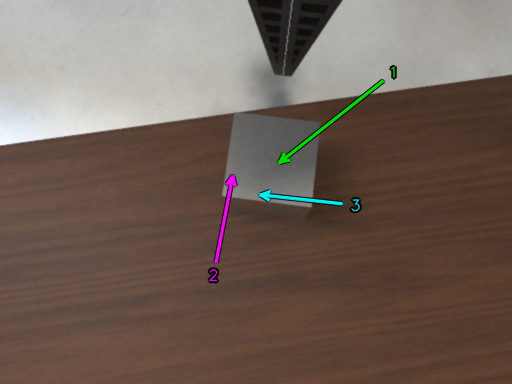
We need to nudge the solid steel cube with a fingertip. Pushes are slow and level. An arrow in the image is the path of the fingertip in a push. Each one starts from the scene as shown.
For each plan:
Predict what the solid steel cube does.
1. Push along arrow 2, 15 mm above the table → It slides, and turns clockwise by about 30° (seen from above).
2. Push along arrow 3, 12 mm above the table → It slides, and turns clockwise by about 20° (seen from above).
